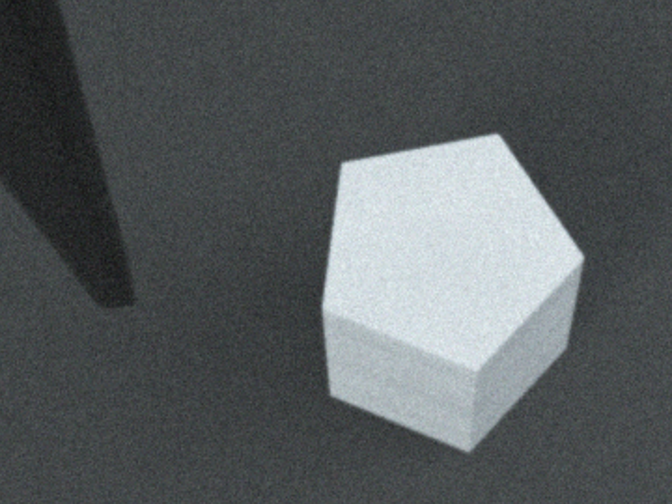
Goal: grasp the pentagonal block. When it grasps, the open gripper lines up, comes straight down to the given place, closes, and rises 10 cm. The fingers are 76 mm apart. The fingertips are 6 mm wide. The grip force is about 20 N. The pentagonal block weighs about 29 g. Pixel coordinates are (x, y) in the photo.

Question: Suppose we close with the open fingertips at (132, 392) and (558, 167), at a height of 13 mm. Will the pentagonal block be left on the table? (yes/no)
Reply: no
